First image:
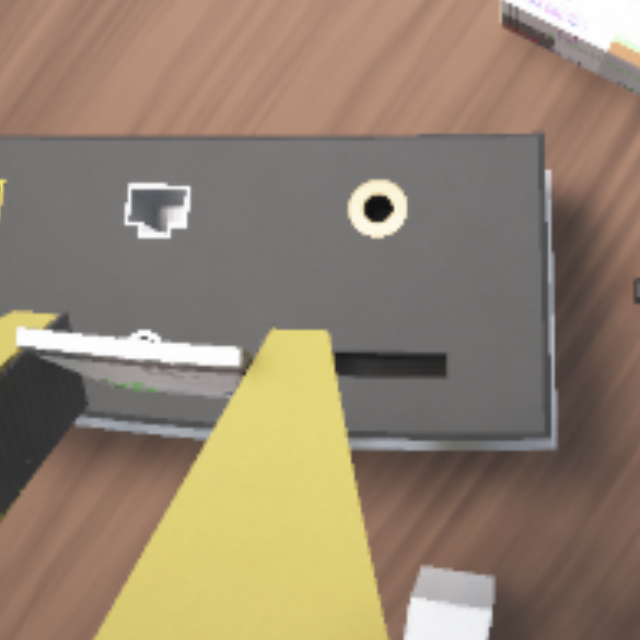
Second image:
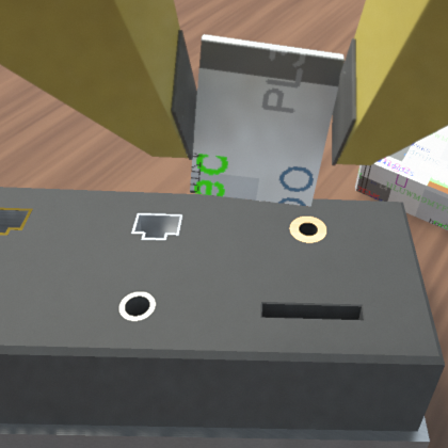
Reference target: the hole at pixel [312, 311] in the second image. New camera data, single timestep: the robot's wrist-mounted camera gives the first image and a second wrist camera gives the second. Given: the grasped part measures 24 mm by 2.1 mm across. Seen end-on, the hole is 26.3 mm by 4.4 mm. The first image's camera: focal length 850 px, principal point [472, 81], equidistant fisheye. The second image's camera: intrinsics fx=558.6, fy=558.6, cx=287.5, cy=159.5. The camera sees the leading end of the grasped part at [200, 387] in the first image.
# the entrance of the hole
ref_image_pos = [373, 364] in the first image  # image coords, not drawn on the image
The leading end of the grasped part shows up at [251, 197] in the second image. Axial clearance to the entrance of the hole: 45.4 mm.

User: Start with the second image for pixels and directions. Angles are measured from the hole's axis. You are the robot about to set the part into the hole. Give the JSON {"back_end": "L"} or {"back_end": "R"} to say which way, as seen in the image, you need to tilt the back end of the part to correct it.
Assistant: {"back_end": "L"}
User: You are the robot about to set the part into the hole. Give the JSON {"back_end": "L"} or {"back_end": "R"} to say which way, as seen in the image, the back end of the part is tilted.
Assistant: {"back_end": "R"}
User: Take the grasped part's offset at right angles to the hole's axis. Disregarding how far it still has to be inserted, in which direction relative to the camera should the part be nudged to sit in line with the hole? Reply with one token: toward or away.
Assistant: away
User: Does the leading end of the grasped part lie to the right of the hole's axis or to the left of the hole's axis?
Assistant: Left
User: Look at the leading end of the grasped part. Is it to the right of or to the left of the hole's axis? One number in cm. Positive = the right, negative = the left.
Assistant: -1.6
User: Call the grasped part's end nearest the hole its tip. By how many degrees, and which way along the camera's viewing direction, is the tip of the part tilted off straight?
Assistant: 4.4° toward the camera
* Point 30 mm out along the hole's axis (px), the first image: [344, 349]
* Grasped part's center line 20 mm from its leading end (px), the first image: [157, 366]
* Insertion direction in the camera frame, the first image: [0.03, 0.40, 0.92]
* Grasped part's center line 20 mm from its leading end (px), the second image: [264, 109]
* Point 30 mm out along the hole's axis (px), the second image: [324, 228]
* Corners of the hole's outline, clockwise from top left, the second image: [262, 302], [361, 305], [363, 319], [262, 316]
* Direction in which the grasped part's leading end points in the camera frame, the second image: [-0.16, 0.82, 0.55]
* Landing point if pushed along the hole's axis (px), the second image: [247, 333]
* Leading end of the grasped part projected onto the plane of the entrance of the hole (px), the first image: [284, 401]
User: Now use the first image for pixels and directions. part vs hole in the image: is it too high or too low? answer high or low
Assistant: low
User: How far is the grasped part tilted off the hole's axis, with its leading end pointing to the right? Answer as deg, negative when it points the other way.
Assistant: -5.6
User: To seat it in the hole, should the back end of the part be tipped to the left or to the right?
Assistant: left
